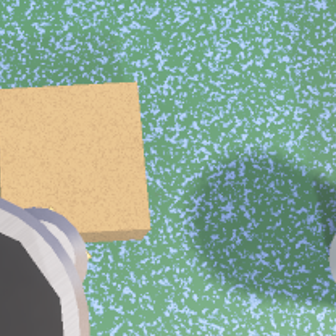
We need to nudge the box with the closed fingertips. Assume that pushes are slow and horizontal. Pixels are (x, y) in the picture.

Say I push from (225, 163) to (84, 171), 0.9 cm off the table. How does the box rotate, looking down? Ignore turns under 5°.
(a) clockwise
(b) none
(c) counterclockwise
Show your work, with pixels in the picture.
In the picture, it goes mostly left.
The center of mass is at (70, 165). Projected to the push's height, it's at (69, 169).
The push's line passes through the center of mass.
Pushing left, through the center of mass, slides it with almost no turn.
Answer: b
